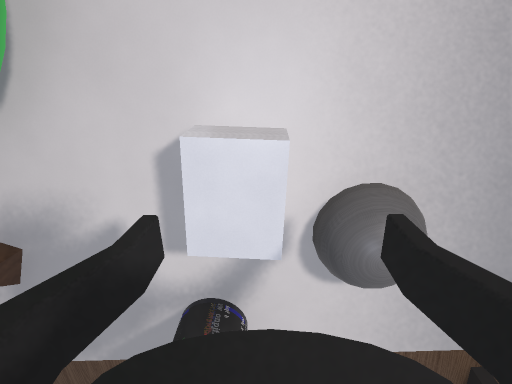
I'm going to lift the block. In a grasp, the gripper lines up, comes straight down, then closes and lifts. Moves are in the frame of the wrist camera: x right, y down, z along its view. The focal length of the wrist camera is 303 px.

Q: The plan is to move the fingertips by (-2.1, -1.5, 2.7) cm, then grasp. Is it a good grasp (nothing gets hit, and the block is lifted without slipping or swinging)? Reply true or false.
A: true

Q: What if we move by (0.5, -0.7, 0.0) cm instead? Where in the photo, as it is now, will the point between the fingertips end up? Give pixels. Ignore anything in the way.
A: (281, 223)

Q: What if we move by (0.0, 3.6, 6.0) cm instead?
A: (266, 278)
